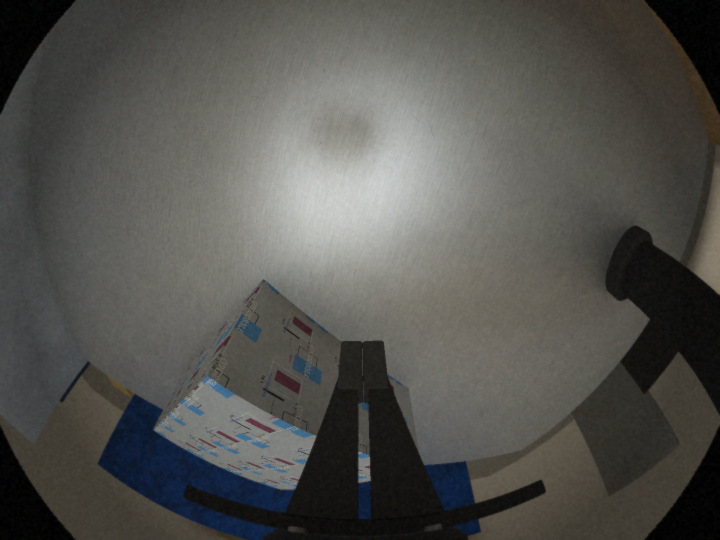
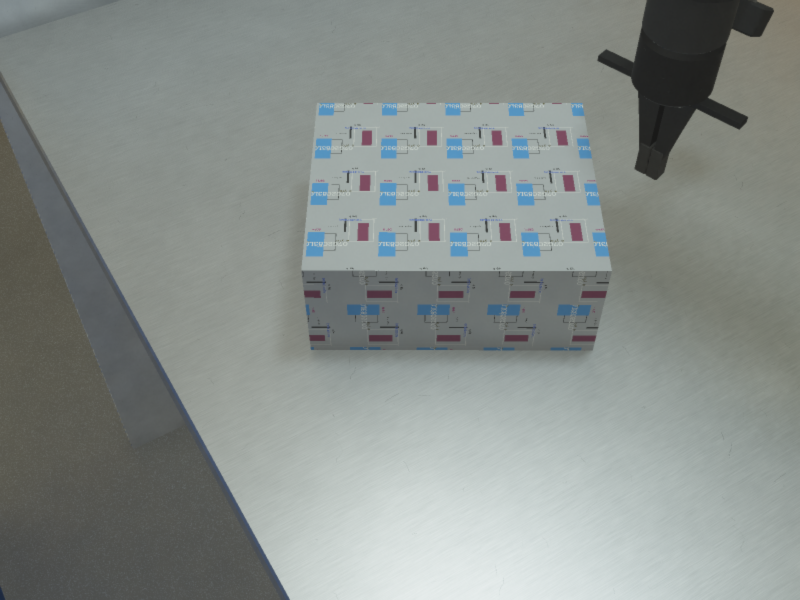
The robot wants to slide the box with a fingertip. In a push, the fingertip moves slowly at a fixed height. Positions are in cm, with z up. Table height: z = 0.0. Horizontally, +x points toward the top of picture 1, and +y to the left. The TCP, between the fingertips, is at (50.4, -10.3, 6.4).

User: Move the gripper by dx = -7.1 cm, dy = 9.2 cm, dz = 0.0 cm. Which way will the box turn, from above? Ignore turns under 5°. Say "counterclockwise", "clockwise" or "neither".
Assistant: counterclockwise

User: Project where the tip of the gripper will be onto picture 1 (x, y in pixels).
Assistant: (239, 405)
